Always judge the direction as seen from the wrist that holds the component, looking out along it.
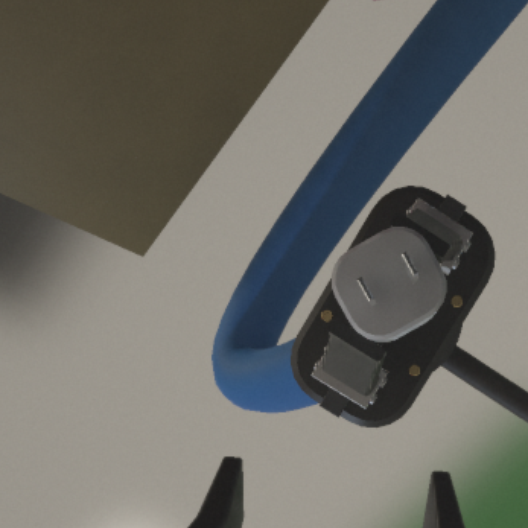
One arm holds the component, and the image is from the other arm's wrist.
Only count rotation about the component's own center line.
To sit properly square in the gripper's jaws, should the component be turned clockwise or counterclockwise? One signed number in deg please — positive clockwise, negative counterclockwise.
29
